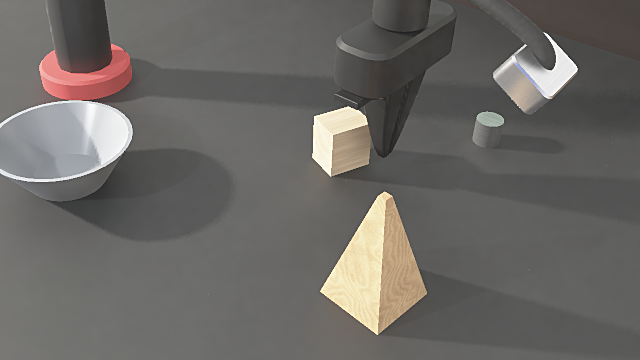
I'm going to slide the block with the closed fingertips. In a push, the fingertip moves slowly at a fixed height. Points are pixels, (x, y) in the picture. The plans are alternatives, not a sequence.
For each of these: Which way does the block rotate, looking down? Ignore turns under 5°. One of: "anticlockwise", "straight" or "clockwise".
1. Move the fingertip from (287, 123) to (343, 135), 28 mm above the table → anticlockwise
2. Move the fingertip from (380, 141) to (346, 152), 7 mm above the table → straight
